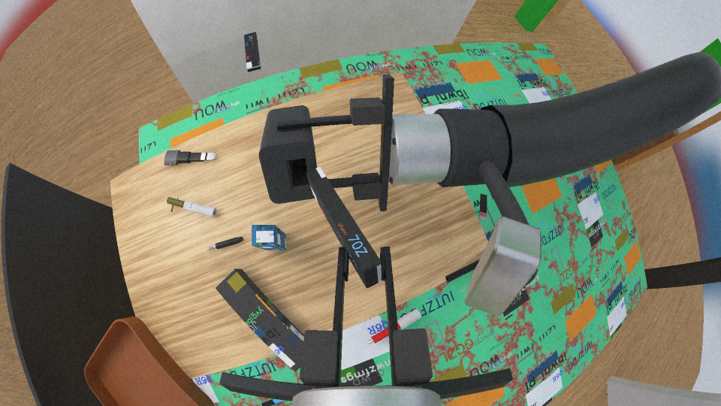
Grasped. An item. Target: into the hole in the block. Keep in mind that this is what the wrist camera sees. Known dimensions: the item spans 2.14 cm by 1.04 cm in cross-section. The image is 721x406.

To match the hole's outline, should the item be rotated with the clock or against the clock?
with
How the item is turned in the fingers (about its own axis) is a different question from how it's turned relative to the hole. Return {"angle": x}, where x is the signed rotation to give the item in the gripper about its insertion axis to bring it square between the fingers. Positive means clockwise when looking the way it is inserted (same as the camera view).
{"angle": 5}
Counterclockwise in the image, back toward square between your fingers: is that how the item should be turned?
No
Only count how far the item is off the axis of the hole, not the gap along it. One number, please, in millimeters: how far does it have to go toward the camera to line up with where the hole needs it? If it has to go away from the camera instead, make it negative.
+4 mm
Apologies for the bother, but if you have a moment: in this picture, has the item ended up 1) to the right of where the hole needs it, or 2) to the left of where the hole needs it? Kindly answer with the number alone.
1
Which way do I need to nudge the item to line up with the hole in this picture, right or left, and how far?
Left, 11 mm
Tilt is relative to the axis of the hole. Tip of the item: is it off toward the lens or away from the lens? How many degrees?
Toward the lens, 4°
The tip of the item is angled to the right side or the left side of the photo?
It is angled to the left side.
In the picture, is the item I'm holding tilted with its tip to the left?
Yes
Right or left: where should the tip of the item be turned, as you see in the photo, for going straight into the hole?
right
